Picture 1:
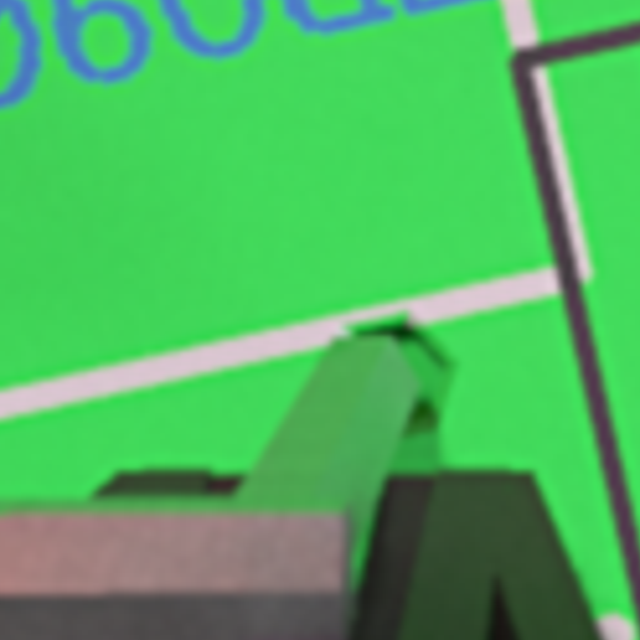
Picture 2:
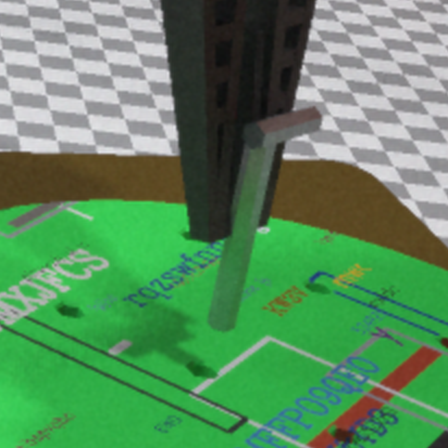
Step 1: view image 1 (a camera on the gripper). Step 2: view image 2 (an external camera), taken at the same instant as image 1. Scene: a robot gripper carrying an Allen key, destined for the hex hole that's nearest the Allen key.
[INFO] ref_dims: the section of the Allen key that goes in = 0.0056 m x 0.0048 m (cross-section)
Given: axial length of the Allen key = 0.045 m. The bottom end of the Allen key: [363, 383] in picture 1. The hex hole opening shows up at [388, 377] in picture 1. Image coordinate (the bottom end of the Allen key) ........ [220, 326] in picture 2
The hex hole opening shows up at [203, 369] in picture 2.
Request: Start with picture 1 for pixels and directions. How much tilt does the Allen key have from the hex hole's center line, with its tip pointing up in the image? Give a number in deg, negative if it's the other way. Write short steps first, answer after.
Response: Tip at [363, 383]
30 mm back along its center line: [302, 505]
If it were straight, that would be at [289, 502]
The difference has a component of 3.1 px down in the image
At about 25.24 px/mm, that's 3.1 / 25.24 = 0.1 mm
Its tail end leans asin(0.1 / 30) = 0° that way
=> 0

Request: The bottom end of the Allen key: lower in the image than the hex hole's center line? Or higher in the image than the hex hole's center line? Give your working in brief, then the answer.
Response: Tip at [363, 383], hex hole at [388, 377]
Gap along the axis ≈ 10.6 mm
Pushed straight in, it lands at [382, 352]
Its miss has a component of 25.3 px up in the image
Scale that way ≈ 18.95 px/mm
Offset = 25.3 / 18.95 = 1.3 mm
=> higher

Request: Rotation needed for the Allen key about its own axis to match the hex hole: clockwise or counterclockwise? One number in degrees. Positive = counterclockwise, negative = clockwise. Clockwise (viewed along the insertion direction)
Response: +13
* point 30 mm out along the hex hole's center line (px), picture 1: [326, 485]
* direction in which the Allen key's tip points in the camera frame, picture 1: [-0.02, -0.08, 1.00]
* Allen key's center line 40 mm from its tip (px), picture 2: [260, 143]
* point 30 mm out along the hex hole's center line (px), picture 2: [234, 236]
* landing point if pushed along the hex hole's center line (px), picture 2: [209, 372]
